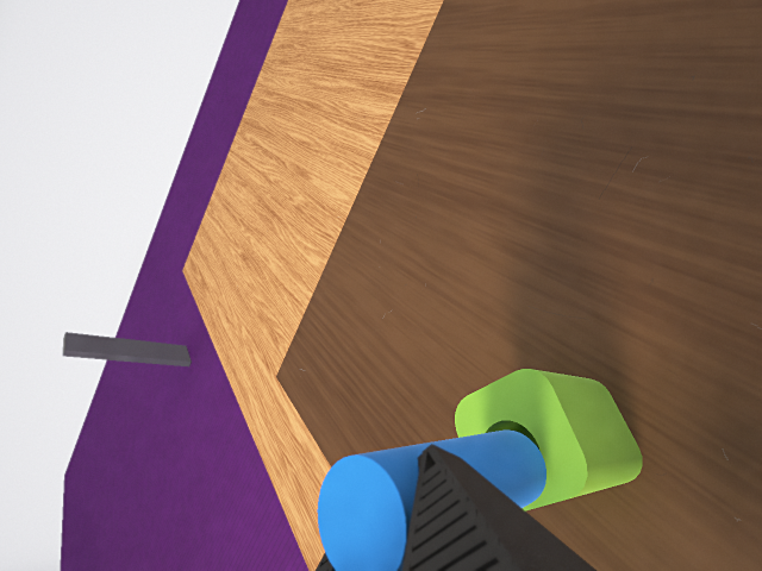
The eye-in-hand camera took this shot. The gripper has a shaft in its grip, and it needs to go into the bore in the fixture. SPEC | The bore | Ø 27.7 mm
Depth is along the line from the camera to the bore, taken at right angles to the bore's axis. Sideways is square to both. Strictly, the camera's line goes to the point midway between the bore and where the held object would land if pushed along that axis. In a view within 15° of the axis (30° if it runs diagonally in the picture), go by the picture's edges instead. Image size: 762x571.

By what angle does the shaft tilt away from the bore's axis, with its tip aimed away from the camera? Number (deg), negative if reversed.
7
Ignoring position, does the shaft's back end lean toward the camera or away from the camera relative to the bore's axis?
Toward
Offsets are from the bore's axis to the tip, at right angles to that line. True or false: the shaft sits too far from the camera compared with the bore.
False
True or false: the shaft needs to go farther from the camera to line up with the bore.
True
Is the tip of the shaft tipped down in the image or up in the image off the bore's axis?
Up
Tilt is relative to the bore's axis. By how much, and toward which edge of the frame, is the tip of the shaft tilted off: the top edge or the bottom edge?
4° toward the top edge
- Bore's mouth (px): (509, 456)
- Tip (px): (511, 467)
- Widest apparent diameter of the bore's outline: 75 px
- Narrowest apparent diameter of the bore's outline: 59 px
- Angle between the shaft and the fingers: 58°
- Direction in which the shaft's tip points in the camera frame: [0.62, 0.20, 0.76]
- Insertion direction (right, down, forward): [0.72, 0.22, 0.65]
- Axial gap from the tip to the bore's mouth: 3.3 mm
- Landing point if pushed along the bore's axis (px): (515, 466)
